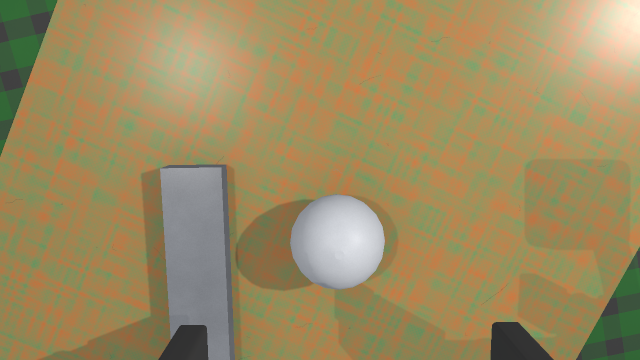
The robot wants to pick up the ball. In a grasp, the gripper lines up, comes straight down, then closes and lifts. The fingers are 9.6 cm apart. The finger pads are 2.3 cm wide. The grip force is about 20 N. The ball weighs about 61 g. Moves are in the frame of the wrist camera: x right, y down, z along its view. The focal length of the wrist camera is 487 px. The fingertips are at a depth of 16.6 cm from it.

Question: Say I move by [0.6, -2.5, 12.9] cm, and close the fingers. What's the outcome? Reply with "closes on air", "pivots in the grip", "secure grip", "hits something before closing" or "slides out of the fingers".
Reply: secure grip
